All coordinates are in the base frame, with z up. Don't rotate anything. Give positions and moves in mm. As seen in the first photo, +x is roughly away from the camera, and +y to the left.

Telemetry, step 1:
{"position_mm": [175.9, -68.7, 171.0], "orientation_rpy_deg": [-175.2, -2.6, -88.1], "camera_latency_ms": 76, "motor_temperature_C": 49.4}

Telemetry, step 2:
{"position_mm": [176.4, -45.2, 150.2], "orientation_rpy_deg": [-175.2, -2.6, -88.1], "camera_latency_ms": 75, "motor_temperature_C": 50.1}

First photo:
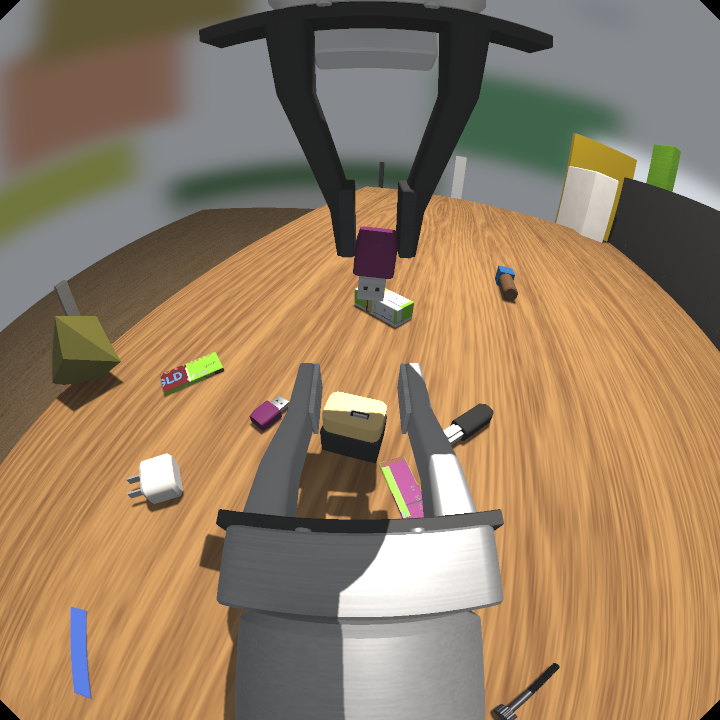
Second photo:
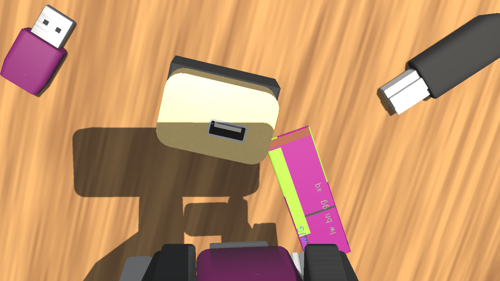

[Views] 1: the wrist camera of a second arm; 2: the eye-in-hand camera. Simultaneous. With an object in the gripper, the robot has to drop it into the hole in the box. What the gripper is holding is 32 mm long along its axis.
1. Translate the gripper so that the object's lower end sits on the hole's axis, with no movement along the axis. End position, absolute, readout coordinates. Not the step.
[181.2, -43.5, 150.2]

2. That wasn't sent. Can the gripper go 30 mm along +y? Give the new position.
[176.4, -15.2, 150.2]
